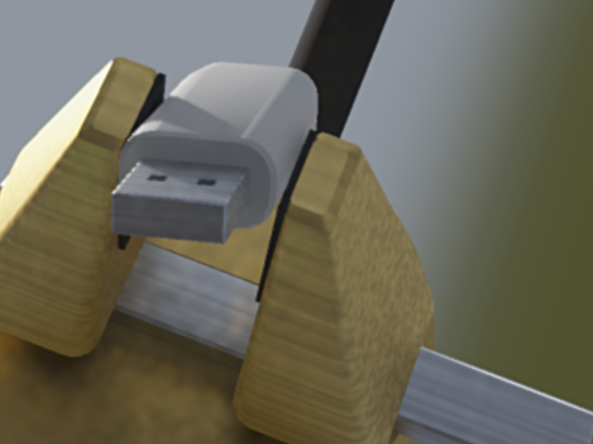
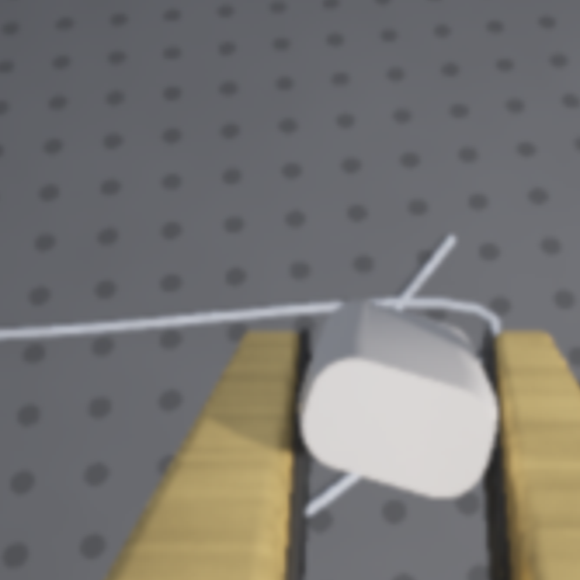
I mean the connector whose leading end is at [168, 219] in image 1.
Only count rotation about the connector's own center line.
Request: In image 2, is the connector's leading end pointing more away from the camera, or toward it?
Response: away
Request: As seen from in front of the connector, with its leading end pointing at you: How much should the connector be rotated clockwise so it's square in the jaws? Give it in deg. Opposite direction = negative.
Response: +17
